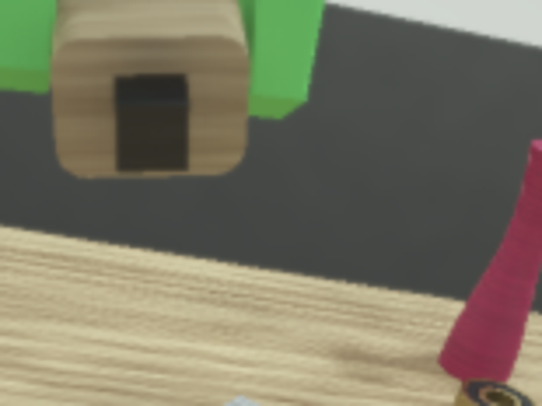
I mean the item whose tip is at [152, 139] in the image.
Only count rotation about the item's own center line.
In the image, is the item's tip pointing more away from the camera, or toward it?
Toward
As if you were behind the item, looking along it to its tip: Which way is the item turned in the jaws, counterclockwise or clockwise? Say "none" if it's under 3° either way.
Clockwise
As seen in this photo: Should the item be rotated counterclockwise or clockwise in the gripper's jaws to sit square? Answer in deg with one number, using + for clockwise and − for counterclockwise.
8
